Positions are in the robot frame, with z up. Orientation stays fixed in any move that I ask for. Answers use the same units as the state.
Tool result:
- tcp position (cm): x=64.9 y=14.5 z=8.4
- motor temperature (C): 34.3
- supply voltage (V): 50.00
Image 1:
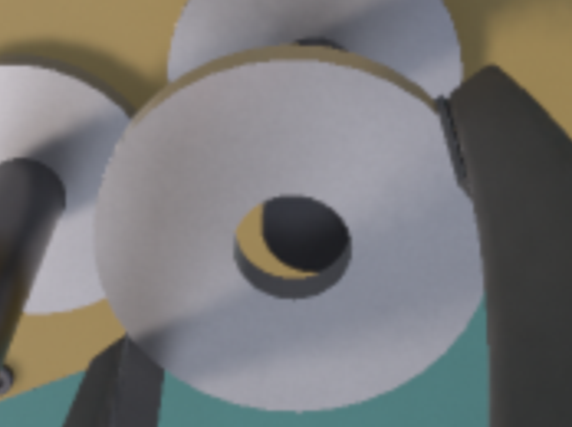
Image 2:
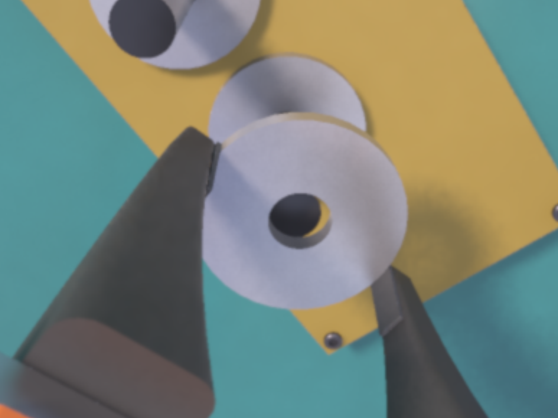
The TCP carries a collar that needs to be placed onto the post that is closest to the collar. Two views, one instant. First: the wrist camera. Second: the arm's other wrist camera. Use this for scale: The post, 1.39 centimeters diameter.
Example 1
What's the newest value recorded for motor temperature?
34.3 C
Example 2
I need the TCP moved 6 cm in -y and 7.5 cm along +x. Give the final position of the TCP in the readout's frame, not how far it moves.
x=72.4 y=8.5 z=8.4
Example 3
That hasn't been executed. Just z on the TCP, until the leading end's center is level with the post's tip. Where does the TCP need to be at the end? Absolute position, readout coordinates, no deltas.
x=64.9 y=14.5 z=8.0
